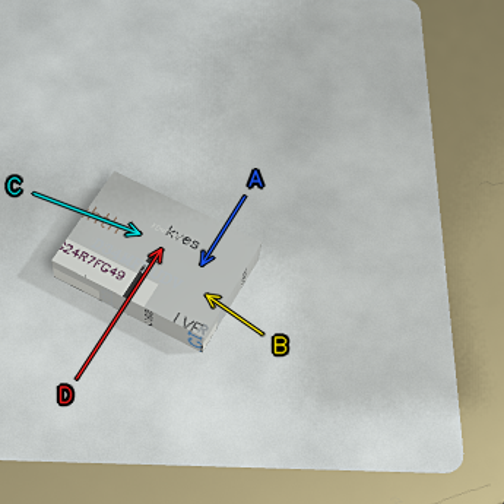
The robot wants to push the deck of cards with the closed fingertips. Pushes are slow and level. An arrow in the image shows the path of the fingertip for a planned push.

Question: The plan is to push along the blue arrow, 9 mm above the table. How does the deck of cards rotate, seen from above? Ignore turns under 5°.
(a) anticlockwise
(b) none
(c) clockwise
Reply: c
